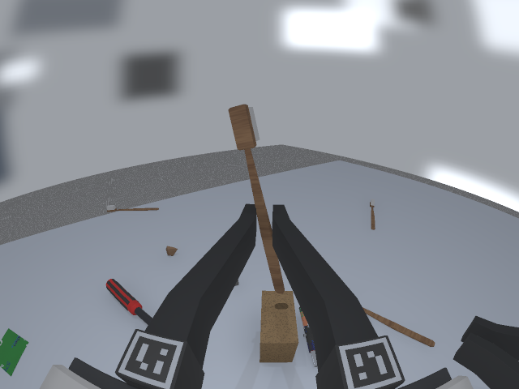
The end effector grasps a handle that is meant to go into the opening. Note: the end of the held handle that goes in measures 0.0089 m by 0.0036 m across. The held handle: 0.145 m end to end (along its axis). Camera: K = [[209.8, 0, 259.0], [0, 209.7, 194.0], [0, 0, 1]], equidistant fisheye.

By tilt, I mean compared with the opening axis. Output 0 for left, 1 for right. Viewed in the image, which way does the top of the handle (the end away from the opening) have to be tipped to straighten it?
1
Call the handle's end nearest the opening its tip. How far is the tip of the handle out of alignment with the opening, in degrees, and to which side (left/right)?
12 degrees, right
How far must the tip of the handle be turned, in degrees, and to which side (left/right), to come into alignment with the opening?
12 degrees, left
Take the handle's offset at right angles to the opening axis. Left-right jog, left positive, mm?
-2 mm
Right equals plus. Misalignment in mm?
-2 mm
